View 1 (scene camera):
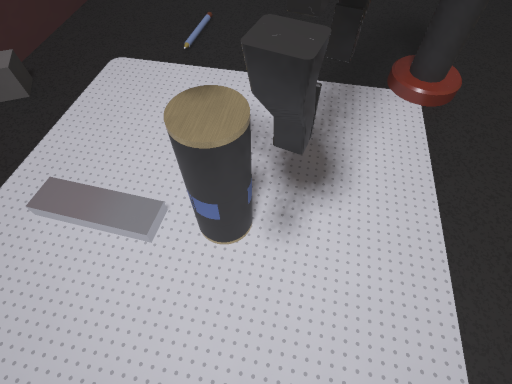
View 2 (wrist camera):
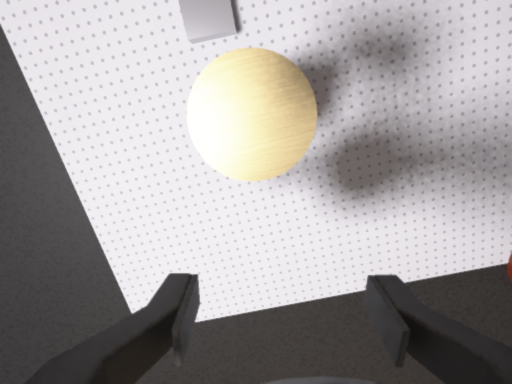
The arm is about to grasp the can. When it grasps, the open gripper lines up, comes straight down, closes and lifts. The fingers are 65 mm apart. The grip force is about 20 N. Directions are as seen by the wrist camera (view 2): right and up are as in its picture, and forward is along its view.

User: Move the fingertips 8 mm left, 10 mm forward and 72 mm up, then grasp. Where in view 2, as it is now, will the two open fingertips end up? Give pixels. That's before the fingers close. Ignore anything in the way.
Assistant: (185, 113) and (336, 114)

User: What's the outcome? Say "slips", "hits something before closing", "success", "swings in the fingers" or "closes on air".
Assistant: success

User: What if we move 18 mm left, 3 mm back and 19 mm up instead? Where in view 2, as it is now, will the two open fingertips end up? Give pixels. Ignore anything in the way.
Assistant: (152, 241) and (321, 242)

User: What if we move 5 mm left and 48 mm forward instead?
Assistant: (207, 259) and (322, 260)

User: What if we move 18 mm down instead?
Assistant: (199, 333) and (364, 334)

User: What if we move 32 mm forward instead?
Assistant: (212, 266) and (339, 267)
